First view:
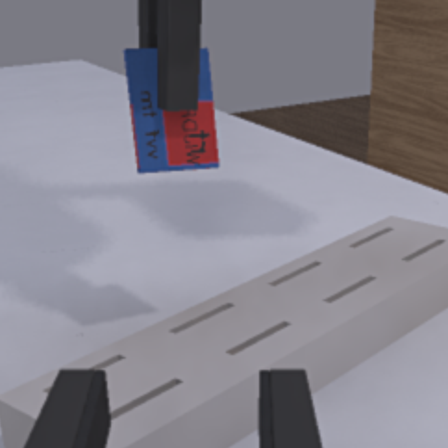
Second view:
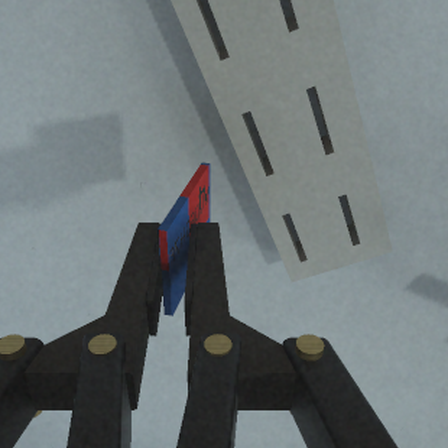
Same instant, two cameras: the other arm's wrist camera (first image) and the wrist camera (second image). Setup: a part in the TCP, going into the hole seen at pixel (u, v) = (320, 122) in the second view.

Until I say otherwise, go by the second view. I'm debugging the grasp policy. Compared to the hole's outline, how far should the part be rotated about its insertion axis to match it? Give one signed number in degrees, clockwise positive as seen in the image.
-21.8°
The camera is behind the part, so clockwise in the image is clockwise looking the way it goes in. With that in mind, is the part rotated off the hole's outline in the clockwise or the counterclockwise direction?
It's rotated off in the clockwise direction.
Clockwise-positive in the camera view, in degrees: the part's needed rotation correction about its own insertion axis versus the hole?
-21.8°
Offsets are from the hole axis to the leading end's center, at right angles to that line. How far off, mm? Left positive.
37 mm
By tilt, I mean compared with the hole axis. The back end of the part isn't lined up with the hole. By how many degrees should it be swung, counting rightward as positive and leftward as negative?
+15.4°
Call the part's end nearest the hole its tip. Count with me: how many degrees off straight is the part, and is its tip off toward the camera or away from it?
8.6 degrees, away from the camera.
